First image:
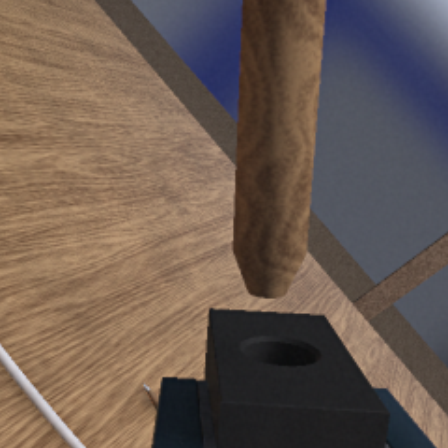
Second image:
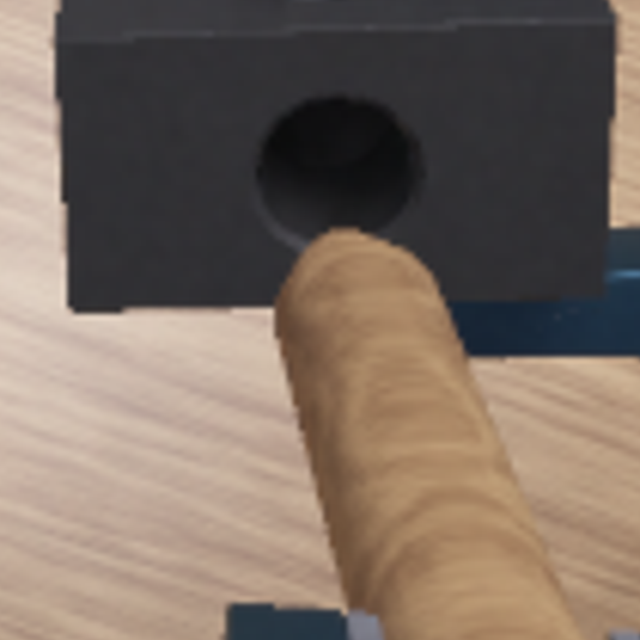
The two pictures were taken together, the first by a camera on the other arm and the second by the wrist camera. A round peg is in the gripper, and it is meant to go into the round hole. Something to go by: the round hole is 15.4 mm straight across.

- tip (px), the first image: [266, 291]
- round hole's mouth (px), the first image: [280, 350]
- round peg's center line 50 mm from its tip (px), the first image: [281, 39]
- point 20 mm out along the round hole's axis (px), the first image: [289, 259]
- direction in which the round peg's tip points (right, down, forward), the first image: [0.00, 0.95, 0.32]
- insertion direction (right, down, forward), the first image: [-0.05, 0.97, 0.24]
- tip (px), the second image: [341, 269]
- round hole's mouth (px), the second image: [336, 176]
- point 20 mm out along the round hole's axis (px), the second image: [352, 264]
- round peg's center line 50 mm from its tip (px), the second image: [450, 593]
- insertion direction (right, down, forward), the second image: [0.06, -0.39, 0.92]
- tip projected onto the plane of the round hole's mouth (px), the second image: [331, 213]
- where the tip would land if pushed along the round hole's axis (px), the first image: [261, 348]
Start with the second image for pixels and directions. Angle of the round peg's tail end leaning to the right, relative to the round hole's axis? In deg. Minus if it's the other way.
4
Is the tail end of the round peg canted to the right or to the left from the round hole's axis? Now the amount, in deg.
right, 4 degrees
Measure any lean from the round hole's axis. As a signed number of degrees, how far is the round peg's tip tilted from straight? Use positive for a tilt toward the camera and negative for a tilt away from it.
+3°
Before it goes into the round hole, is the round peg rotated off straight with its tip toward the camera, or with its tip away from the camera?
It's rotated with its tip toward the camera.
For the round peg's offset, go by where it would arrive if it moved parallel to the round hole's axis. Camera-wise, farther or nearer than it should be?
Farther
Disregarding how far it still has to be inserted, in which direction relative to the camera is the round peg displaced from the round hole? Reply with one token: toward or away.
away
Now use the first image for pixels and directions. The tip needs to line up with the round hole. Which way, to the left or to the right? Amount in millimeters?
right, 3.9 mm
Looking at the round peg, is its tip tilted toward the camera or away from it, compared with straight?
away
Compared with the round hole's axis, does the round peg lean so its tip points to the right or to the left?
right
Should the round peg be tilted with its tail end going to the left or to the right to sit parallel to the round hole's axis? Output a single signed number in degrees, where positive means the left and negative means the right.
-2
